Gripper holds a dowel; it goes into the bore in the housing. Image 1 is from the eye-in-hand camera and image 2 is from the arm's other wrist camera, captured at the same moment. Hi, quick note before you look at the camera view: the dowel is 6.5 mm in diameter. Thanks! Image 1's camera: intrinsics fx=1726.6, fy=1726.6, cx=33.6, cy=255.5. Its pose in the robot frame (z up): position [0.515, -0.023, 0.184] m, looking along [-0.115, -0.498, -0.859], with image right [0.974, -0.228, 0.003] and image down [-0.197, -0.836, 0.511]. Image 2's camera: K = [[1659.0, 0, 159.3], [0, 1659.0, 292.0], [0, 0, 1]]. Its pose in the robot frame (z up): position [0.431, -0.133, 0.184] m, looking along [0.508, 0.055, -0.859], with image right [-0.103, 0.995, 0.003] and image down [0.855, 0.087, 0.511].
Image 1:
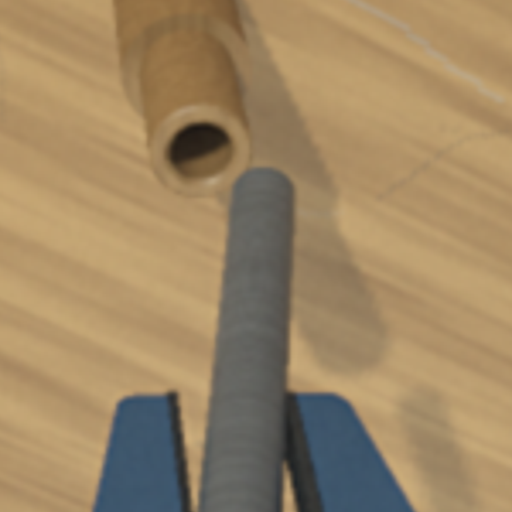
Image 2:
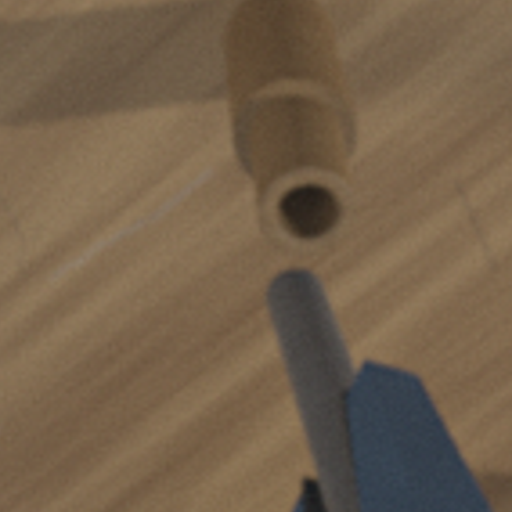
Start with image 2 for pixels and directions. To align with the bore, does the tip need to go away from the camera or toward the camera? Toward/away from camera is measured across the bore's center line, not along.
toward
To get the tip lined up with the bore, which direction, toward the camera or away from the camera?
toward
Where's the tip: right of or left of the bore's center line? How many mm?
left, 2.7 mm
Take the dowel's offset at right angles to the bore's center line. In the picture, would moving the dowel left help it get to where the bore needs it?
No
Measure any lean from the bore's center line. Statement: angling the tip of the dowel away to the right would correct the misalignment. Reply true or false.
true
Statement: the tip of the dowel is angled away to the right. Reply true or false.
false
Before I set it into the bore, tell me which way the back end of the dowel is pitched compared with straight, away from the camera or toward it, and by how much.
Toward the camera by 7°
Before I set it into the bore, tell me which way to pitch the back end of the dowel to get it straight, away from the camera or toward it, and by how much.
Away from the camera by 7°
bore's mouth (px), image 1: (201, 153)
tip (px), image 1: (263, 195)
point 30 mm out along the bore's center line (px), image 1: (230, 308)
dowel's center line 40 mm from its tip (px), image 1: (245, 430)
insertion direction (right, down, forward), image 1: [0.00, -0.51, 0.86]
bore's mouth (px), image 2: (308, 214)
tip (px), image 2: (295, 296)
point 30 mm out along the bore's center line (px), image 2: (333, 365)
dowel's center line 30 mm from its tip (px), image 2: (339, 425)
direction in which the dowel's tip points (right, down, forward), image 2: [-0.06, -0.38, 0.92]
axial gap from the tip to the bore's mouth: 8.9 mm
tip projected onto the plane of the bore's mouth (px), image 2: (289, 255)
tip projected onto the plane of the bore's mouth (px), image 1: (253, 154)
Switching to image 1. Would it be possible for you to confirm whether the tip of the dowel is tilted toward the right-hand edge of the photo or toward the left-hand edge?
It is tilted toward the right-hand edge.
